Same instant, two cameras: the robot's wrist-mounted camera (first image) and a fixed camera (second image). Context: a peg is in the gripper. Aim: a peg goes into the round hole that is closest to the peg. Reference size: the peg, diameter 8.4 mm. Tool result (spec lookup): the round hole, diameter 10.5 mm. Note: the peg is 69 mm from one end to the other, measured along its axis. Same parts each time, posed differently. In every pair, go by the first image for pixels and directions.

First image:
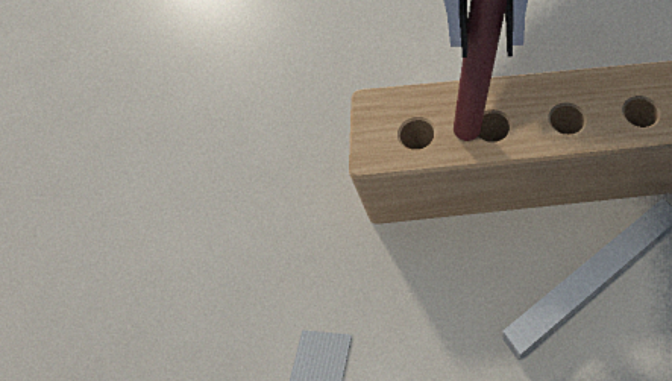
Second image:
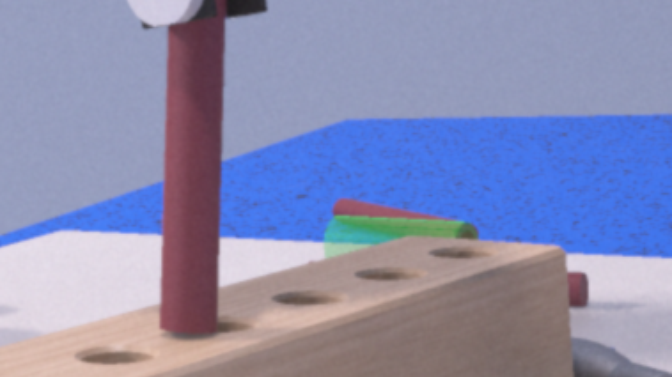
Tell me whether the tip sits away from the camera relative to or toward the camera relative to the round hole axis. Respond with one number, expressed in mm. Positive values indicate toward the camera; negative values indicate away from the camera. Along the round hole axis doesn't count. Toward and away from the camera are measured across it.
1.0
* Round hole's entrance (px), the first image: (492, 126)

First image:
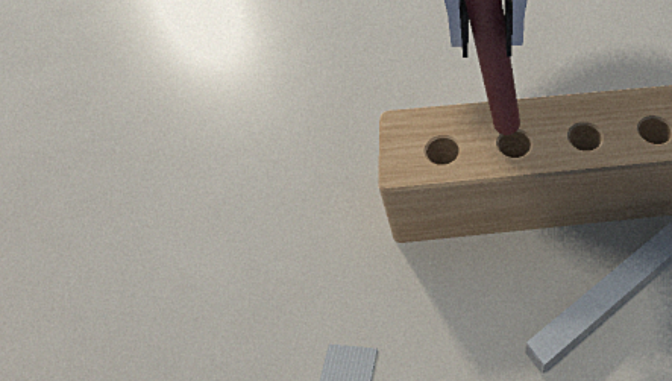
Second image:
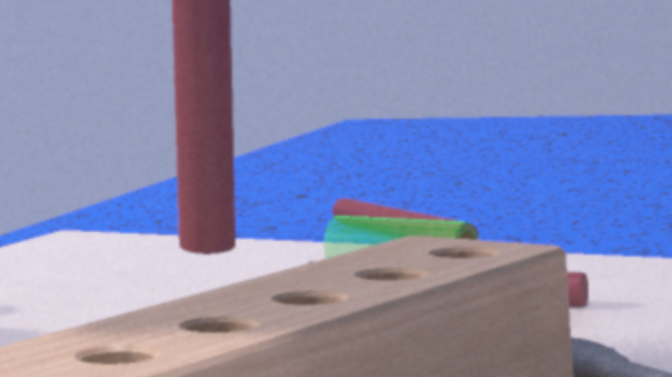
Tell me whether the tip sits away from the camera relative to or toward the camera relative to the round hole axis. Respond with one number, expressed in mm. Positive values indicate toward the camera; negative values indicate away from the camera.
1.3
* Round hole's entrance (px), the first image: (514, 143)

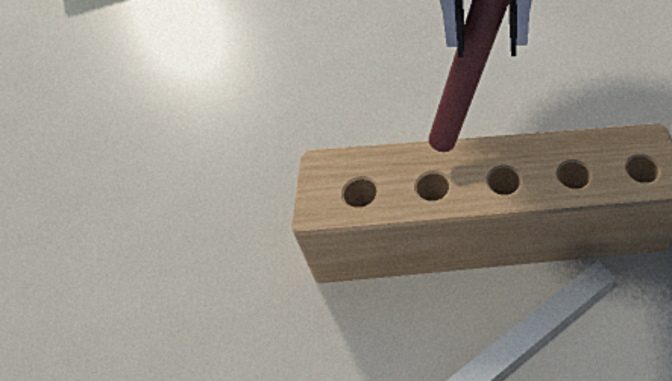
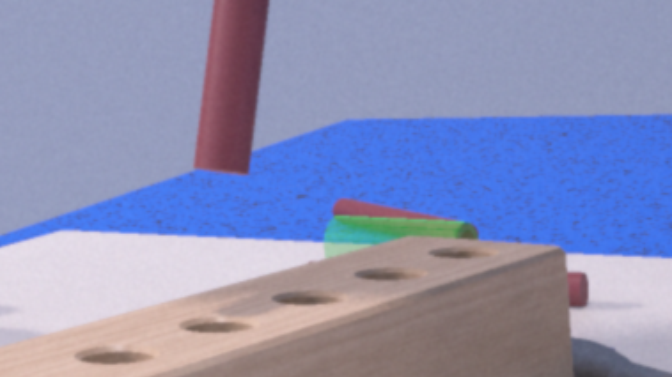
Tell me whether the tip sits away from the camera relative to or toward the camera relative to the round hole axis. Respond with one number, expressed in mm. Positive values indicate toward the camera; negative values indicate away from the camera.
-0.9
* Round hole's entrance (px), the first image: (432, 185)

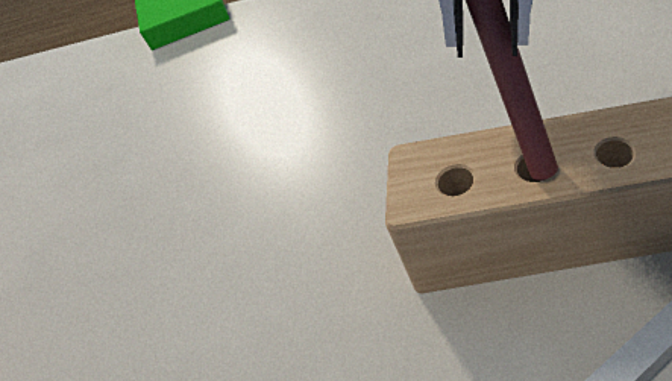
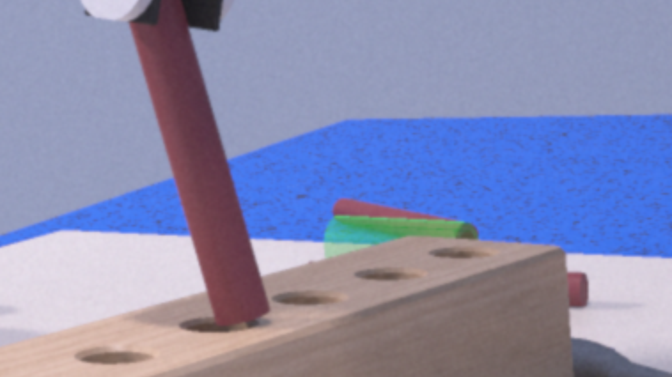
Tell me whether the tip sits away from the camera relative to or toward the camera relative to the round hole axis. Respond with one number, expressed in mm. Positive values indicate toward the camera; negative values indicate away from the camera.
2.7
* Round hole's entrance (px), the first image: (534, 166)
